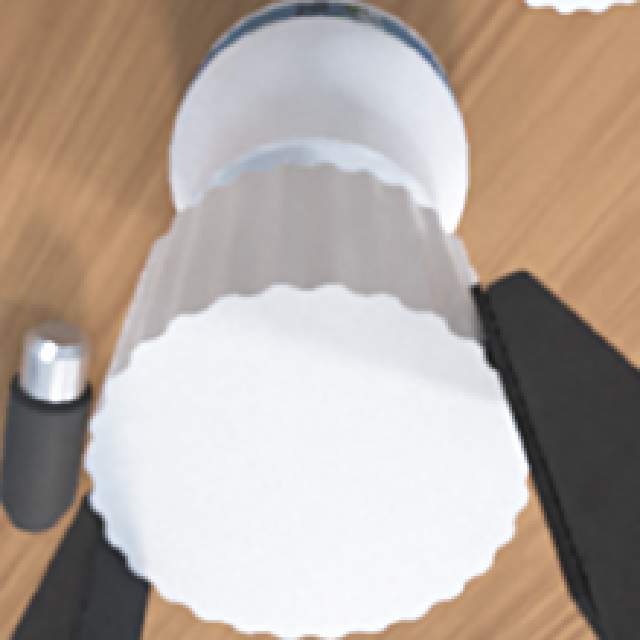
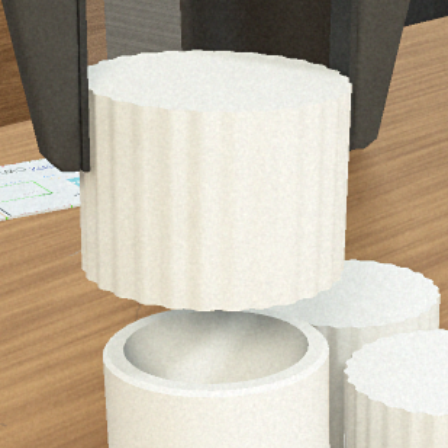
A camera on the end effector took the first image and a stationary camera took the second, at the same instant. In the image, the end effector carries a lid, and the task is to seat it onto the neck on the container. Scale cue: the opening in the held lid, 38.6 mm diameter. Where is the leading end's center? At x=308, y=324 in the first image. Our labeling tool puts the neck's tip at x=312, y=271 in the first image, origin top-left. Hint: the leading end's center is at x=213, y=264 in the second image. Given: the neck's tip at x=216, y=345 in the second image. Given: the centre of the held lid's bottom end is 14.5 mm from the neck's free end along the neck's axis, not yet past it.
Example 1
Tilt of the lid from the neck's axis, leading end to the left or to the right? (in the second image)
Left
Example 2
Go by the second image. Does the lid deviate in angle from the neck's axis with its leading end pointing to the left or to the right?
Left
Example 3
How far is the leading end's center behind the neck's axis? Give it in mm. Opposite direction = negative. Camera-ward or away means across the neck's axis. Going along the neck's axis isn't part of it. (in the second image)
0
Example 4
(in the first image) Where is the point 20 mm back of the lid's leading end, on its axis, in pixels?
x=308, y=417
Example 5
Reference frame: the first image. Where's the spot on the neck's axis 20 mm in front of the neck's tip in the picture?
x=307, y=348
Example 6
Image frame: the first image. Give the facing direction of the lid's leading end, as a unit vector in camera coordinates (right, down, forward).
[0.00, -0.48, 0.88]
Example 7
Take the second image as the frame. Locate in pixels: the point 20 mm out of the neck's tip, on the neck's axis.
x=213, y=232
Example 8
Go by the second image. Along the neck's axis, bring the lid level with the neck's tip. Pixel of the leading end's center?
x=216, y=345
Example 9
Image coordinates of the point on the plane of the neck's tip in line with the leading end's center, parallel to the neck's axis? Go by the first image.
x=311, y=271
